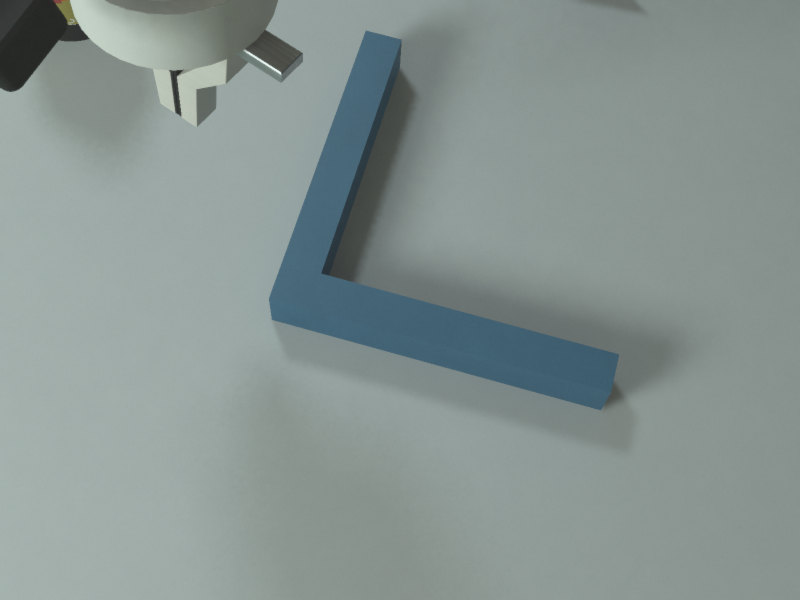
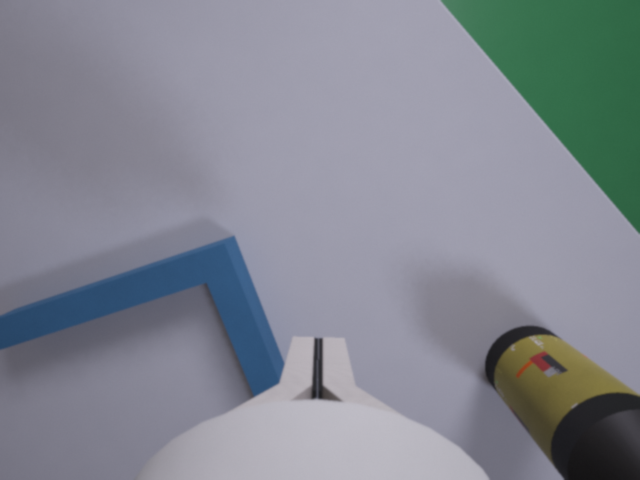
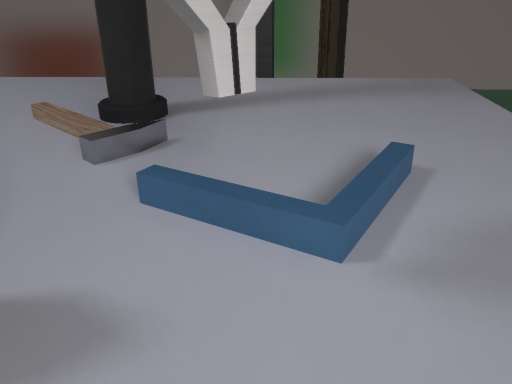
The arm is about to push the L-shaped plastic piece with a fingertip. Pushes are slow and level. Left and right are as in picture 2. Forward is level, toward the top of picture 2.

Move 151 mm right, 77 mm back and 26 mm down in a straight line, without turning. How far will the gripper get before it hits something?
About 127 mm
